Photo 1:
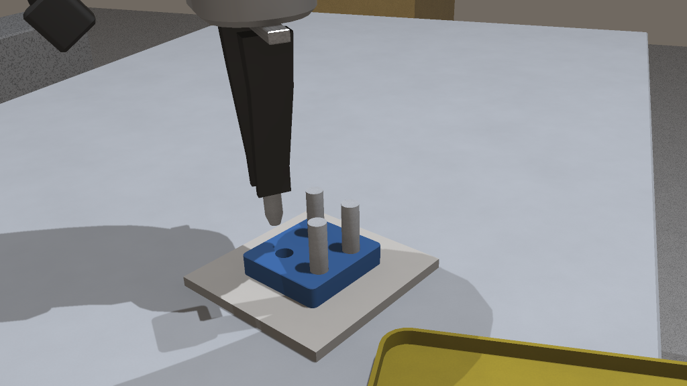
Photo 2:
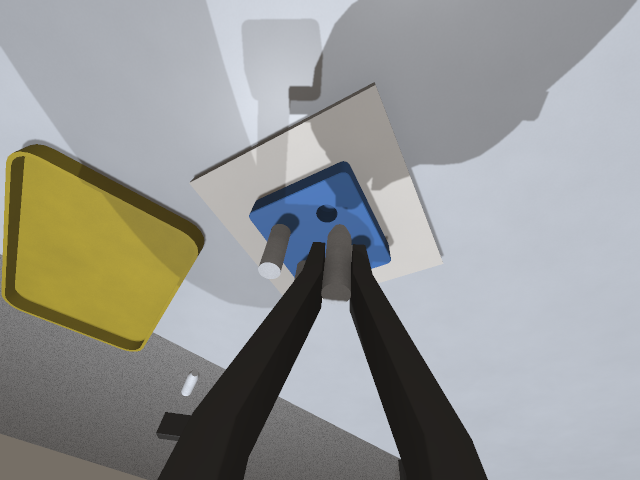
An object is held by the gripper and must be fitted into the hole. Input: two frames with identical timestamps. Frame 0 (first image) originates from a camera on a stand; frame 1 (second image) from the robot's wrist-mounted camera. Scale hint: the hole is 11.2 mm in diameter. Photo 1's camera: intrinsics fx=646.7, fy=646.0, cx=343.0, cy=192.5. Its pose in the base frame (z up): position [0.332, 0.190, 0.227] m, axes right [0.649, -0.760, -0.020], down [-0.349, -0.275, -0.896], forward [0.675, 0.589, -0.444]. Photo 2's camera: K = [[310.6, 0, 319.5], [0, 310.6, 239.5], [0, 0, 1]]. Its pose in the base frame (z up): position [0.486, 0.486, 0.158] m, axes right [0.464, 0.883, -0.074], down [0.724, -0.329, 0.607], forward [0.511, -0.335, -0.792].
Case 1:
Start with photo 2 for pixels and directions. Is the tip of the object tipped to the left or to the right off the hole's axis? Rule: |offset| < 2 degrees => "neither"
neither
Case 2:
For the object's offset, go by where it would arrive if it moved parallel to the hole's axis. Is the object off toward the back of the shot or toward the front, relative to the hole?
Toward the front
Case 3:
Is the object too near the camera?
Yes
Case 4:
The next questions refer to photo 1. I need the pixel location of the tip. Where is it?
[275, 223]
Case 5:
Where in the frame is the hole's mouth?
[284, 253]
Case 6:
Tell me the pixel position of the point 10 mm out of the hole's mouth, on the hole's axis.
[283, 238]
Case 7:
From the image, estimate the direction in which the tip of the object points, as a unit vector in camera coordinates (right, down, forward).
[0.05, 0.88, 0.46]
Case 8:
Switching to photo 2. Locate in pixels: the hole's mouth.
[326, 213]
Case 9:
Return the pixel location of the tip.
[339, 230]
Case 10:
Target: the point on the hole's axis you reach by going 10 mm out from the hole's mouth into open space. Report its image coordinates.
[325, 224]
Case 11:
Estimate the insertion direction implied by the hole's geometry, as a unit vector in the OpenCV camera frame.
[0.07, -0.61, 0.79]
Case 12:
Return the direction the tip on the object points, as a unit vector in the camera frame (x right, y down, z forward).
[0.08, -0.58, 0.81]
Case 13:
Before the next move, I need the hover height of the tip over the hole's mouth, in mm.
17.8 mm
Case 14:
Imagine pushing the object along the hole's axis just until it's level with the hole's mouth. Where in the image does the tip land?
[340, 210]
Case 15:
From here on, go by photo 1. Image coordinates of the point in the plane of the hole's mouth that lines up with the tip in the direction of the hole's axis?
[277, 248]
